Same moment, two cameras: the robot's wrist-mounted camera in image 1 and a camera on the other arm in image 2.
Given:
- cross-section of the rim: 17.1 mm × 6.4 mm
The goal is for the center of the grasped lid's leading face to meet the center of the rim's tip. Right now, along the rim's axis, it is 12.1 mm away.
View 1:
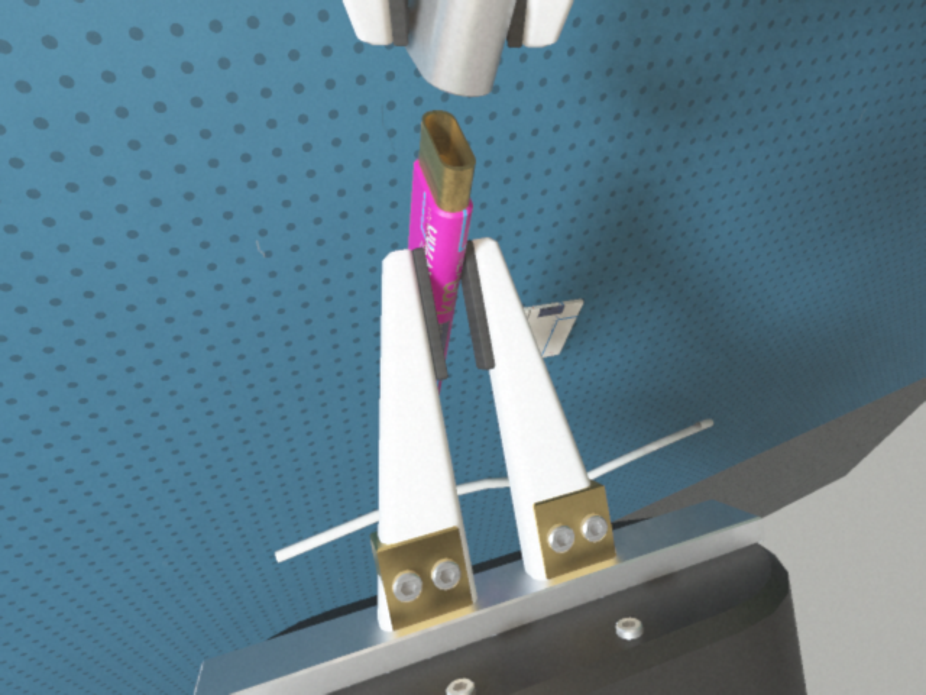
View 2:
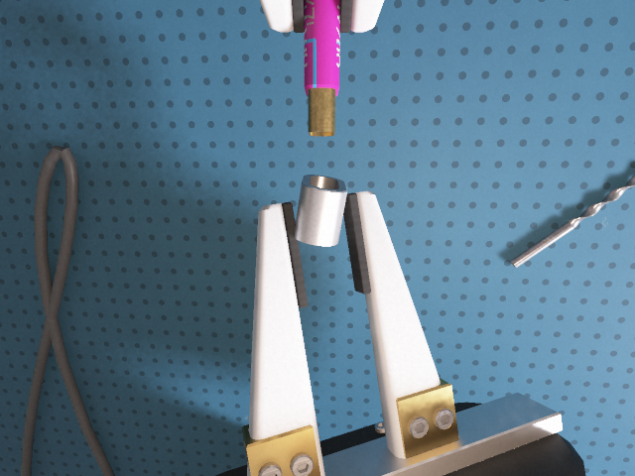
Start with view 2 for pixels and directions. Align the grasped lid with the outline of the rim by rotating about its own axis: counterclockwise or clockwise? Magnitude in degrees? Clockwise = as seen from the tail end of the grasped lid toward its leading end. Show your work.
Across its leading end, its midline runs from (302, 178) to (346, 185)
Matched to the rim, that would run from (302, 178) to (346, 185)
So it's rolled about 0°
Answer: 0 degrees
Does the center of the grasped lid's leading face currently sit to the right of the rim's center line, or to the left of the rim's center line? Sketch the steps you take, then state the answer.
Leading end at (324, 182), rim at (321, 134)
Gap along the axis ≈ 12.1 mm
Pushed straight on, it lands at (324, 135)
Its miss has a component of 2.7 px right
Scale that way ≈ 3.94 px/mm
Offset = 2.7 / 3.94 = 0.7 mm
Answer: Right
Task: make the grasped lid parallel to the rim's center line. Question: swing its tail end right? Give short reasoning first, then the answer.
Leading end at (324, 182)
10 mm back along its center line: (318, 218)
If it were straight, that would be at (324, 220)
The difference has a component of 5.9 px left
At about 3.73 px/mm, that's 5.9 / 3.73 = 1.6 mm
Its tail end leans asin(1.6 / 10) = 9° that way, so its leading end points right
Answer: Yes
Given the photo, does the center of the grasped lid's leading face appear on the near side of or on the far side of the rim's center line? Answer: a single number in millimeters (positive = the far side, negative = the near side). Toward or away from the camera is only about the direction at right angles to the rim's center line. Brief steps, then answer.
View 2: leading end at (324, 182), rim at (321, 134)
View 1: leading end at (445, 64), rim at (448, 139)
Let g be the gap along the axis, d the offset away from view 2's camera, and s the offset to the right in view 2
s ≈ 0.7 mm
In view 2 it looks 12.3 mm out along the axis: 1.0 g + 0.07 d = 12.3
In view 1 it looks 11.3 mm out along the axis: 0.81 g + 0.55 d - 0.22 s = 11.3
Solving: g = 12.1 mm, d = 3.0 mm
Answer: 3.0
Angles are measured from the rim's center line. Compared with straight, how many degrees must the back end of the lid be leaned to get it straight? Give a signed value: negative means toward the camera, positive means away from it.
-7°
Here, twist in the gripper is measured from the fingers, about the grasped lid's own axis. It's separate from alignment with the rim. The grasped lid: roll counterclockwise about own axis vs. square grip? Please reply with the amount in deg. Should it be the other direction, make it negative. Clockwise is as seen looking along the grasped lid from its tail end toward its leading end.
19
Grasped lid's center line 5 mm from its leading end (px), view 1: (452, 33)
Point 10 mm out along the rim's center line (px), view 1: (454, 87)
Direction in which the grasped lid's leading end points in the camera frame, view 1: [-0.24, 0.68, 0.69]
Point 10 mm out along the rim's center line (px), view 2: (321, 174)
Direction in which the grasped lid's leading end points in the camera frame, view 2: [0.16, -0.94, -0.29]
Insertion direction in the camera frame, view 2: [0.00, -0.98, -0.18]
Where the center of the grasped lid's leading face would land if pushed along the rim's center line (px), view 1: (439, 128)
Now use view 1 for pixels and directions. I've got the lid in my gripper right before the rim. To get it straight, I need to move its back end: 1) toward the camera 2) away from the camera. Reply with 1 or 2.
1
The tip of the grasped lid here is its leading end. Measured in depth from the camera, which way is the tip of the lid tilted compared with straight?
Toward the camera
